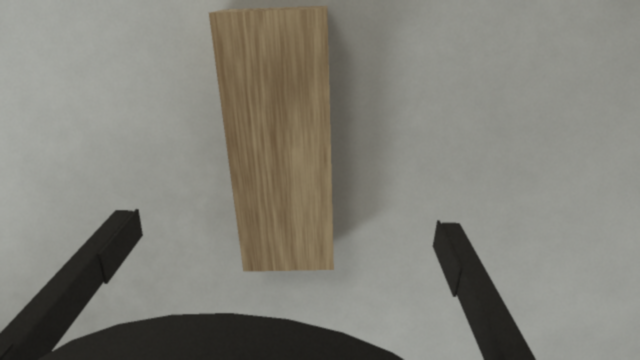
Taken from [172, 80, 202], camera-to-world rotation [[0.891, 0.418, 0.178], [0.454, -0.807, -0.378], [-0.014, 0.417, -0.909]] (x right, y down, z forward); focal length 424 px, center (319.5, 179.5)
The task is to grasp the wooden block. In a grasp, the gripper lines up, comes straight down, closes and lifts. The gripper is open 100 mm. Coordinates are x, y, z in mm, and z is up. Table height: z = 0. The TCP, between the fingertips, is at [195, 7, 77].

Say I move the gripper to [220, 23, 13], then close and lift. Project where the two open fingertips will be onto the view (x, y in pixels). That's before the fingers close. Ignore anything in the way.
[257, 149] and [467, 157]

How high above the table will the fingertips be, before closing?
13 mm

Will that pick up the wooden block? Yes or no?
No
